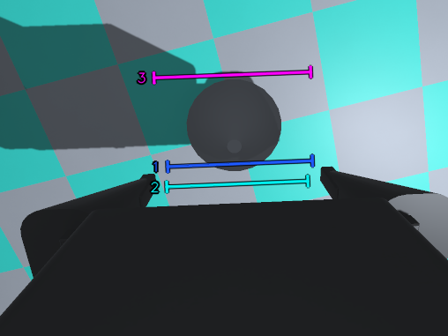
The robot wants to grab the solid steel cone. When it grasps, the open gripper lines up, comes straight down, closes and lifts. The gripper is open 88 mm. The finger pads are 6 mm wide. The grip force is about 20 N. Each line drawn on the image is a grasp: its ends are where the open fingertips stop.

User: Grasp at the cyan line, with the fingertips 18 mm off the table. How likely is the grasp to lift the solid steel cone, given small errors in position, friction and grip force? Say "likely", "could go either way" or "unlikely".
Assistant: unlikely
